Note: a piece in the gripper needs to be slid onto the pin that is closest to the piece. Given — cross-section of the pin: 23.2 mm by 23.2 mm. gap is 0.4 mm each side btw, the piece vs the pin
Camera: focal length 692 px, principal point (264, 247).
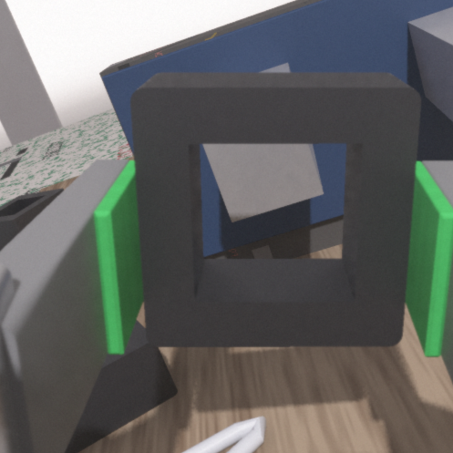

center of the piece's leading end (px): (272, 192)
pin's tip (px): (262, 164)
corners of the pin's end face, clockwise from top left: (198, 132), (294, 101), (323, 194), (231, 222)
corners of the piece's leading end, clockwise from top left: (149, 72), (397, 72), (382, 298), (162, 298)
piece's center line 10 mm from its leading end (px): (274, 210)
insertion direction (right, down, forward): [0.01, -0.39, 0.92]
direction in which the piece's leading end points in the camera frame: [-0.01, -0.35, 0.94]
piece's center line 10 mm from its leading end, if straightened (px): (273, 212)
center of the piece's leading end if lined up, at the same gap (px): (259, 238)
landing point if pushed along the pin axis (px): (271, 128)
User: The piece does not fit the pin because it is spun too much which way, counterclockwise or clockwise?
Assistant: clockwise
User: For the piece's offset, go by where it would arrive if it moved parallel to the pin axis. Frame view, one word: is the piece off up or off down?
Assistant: up
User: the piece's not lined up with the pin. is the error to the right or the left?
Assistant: to the right
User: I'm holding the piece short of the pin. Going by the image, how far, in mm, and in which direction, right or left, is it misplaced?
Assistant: 2.2 mm, right
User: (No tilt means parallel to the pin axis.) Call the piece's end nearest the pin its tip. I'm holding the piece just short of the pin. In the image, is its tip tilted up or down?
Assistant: Down
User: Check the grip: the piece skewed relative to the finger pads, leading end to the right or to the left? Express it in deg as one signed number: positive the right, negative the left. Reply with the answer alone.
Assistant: -1
